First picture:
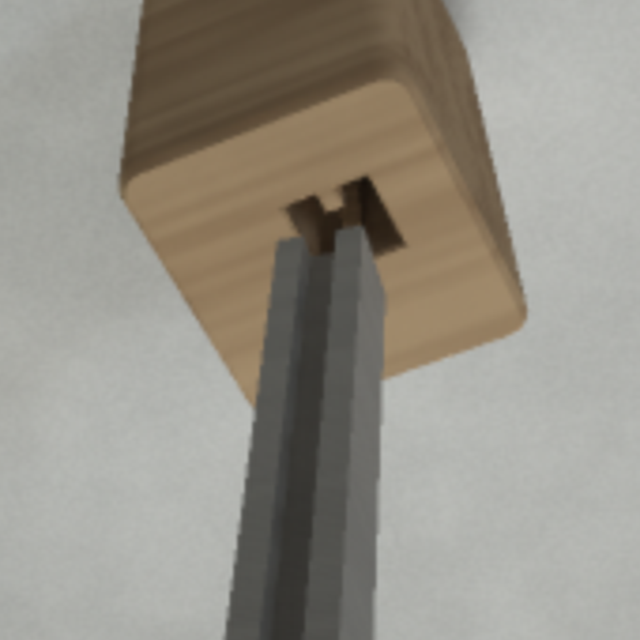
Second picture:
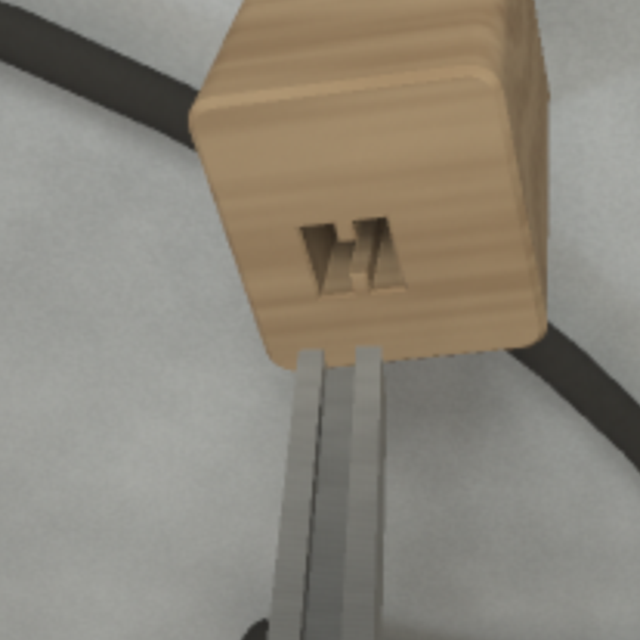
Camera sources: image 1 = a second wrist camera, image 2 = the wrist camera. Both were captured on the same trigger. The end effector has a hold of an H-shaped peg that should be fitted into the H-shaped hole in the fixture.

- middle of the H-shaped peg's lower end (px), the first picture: (331, 264)
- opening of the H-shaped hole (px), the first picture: (344, 226)
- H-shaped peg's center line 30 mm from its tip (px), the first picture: (306, 578)
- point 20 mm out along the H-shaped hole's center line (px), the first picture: (357, 391)
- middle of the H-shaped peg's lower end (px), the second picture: (343, 376)
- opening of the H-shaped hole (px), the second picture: (352, 259)
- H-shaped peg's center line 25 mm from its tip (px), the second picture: (328, 623)
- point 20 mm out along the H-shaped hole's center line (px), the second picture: (317, 415)
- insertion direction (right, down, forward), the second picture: [0.01, -0.52, 0.85]
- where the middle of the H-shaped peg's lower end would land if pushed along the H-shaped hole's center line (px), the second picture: (359, 299)
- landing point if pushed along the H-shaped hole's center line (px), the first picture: (326, 185)

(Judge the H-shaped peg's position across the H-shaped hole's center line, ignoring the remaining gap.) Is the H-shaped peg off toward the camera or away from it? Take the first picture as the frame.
toward

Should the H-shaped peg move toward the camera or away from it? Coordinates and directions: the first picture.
away

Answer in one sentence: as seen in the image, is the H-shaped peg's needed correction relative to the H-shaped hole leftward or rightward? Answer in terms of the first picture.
Its needed correction is rightward.

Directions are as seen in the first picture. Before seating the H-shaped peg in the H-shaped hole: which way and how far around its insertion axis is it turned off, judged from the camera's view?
clockwise 8°

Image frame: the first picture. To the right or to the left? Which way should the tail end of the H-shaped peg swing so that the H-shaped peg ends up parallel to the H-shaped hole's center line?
right

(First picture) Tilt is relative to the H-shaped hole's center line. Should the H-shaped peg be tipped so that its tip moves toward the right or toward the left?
Its tip should move toward the left.

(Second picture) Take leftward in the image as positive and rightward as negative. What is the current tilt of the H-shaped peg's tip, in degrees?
6°

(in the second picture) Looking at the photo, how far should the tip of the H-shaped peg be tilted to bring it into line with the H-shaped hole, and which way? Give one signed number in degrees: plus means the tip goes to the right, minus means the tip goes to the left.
6°
